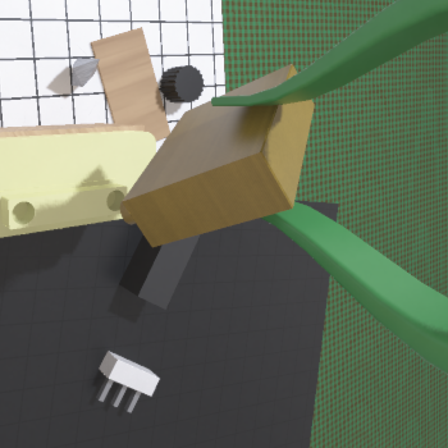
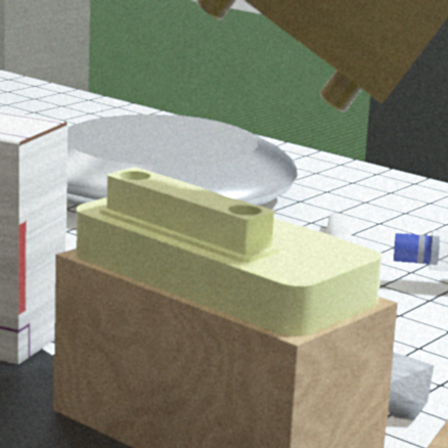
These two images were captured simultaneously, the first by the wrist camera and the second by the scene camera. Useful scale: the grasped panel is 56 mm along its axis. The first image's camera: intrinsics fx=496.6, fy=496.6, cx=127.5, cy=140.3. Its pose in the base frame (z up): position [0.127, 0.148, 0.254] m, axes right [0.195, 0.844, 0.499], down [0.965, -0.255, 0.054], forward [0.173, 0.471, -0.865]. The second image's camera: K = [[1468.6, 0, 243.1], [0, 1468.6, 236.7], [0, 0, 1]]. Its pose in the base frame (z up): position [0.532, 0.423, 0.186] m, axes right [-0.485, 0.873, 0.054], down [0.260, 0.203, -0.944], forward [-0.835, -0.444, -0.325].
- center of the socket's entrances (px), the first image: (72, 206)
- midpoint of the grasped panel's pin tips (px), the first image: (149, 178)
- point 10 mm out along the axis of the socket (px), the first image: (81, 210)
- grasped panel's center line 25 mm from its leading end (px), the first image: (206, 156)
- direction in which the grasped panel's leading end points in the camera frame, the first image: [-0.76, 0.34, 0.56]
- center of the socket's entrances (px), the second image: (188, 192)
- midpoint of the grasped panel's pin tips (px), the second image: (270, 57)
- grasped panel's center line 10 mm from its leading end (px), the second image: (291, 28)
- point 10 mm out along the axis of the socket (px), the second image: (189, 158)
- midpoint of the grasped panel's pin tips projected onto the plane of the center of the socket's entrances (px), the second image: (261, 193)
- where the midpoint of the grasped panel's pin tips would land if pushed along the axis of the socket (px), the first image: (101, 167)

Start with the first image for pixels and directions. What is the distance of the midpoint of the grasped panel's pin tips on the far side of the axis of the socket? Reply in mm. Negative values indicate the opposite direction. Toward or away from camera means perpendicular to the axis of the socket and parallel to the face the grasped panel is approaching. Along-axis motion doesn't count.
7.6

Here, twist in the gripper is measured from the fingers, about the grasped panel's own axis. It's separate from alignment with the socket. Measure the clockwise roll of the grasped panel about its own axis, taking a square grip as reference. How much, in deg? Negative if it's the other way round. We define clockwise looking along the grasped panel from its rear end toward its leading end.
-25

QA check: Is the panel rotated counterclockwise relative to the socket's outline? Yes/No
Yes

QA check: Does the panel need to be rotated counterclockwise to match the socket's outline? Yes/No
No

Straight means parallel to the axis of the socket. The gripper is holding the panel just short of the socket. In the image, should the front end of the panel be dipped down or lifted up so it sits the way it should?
up

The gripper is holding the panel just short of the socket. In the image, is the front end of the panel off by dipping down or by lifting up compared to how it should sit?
down

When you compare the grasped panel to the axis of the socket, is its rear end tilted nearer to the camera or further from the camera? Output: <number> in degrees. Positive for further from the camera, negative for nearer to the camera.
16

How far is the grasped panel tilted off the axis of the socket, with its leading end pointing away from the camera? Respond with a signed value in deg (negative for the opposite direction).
-16

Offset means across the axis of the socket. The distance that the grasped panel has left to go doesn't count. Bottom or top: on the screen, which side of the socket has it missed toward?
top

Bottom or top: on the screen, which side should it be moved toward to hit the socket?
bottom

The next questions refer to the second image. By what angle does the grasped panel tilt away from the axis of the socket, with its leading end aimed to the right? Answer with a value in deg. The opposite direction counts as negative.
-32

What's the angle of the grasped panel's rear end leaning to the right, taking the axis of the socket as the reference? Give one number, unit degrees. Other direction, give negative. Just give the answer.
32
